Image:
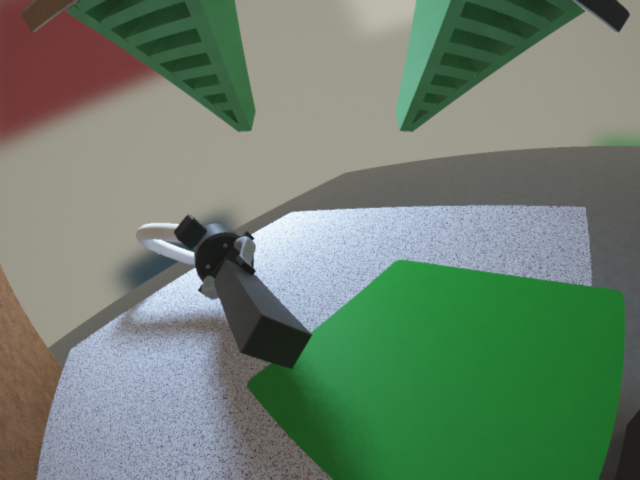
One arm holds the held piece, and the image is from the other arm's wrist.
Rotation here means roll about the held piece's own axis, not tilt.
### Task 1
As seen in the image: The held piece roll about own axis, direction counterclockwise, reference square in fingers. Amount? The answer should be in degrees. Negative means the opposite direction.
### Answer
11
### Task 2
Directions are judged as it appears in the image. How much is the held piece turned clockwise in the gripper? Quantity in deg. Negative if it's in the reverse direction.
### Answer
-11
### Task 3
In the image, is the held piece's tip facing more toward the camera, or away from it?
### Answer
toward
